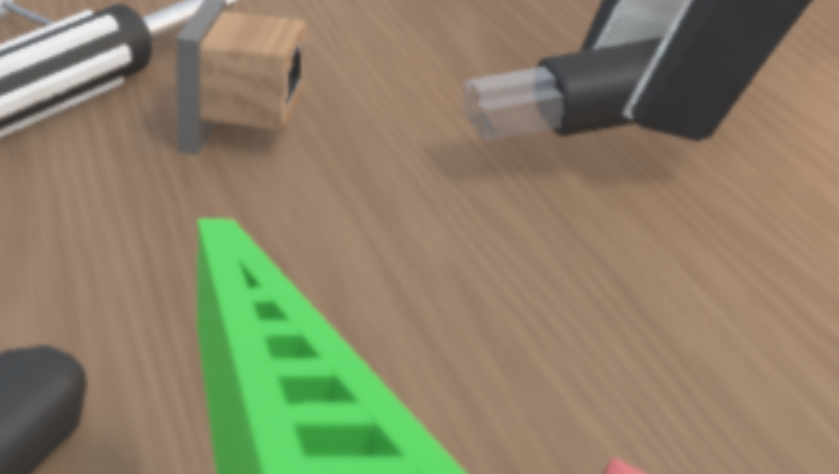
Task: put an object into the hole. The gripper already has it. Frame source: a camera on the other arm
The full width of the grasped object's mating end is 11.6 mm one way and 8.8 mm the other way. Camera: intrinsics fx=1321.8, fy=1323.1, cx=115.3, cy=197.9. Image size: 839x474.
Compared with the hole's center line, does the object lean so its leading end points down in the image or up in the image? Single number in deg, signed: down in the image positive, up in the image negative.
17
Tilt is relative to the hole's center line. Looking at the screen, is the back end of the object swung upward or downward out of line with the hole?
upward
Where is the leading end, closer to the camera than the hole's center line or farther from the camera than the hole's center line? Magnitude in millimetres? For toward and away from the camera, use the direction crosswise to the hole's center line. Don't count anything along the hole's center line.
Unclear from this view: somewhere between 11.0 mm closer and 2.0 mm farther. A closer look or another angle would help.
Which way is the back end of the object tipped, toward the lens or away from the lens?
Away from the lens
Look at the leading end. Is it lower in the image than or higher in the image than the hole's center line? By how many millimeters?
lower, 2.6 mm
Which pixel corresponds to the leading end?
[473, 111]
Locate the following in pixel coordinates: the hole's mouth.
[294, 75]
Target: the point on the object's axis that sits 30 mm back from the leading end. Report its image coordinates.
[626, 83]
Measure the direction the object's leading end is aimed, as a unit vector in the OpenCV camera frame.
[-0.98, 0.18, -0.04]
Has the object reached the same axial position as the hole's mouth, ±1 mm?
no
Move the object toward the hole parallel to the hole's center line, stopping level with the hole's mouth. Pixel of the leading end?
[288, 88]
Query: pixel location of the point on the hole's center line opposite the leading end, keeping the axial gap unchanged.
[476, 97]
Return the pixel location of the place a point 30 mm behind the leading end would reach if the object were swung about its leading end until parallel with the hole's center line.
[640, 132]
